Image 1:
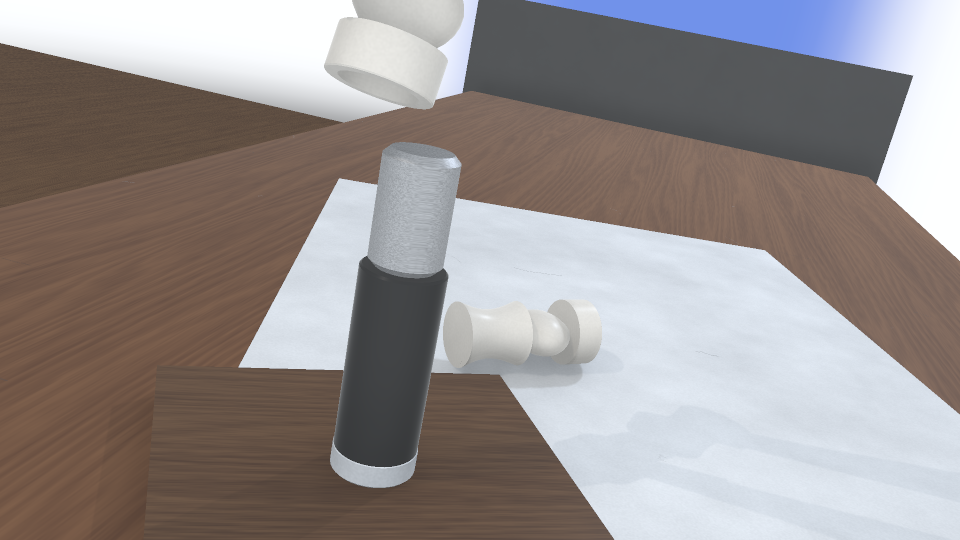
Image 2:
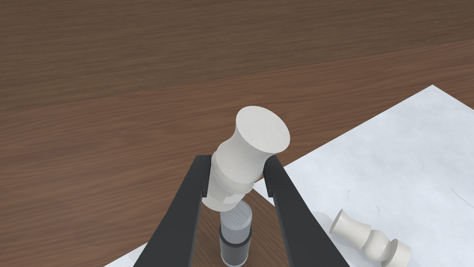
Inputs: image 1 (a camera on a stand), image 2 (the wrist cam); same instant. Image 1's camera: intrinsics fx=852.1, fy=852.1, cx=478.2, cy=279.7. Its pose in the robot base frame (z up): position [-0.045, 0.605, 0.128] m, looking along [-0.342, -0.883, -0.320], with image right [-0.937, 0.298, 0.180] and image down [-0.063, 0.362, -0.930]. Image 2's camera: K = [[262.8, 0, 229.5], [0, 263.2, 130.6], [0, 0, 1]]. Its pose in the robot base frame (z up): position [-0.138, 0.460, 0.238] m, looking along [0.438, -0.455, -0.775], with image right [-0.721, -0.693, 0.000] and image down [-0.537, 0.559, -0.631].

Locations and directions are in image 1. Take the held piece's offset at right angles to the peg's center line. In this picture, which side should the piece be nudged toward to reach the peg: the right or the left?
It should be nudged toward the right.
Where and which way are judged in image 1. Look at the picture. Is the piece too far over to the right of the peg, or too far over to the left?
left
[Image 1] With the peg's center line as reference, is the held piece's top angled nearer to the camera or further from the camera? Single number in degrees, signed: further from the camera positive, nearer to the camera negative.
19
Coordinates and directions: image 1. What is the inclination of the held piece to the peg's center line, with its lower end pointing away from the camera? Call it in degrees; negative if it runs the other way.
-19
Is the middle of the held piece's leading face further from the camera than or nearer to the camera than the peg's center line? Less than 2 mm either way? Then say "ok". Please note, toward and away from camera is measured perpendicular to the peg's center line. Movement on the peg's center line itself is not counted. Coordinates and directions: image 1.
Nearer
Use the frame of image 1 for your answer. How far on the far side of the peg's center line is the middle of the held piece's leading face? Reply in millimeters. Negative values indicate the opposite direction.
-4.1
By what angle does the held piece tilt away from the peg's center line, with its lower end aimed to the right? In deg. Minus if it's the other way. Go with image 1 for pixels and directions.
-10
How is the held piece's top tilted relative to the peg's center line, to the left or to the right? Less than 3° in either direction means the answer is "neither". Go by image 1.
Right
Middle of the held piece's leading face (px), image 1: (378, 87)
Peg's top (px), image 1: (423, 150)
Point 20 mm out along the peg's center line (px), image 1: (437, 63)
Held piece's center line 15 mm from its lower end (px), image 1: (399, 24)
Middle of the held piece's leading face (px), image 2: (218, 189)
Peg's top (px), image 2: (236, 212)
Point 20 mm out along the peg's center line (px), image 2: (237, 197)
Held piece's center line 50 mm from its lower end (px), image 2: (257, 137)
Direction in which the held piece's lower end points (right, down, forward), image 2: [-0.36, 0.61, 0.71]
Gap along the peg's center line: 12.9 mm
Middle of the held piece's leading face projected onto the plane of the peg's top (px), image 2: (219, 199)
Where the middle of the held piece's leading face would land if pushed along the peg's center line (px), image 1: (370, 144)
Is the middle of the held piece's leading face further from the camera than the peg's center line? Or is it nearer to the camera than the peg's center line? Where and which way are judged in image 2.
Further
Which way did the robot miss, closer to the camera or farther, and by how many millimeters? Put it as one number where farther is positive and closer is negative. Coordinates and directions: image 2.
+8.3 mm
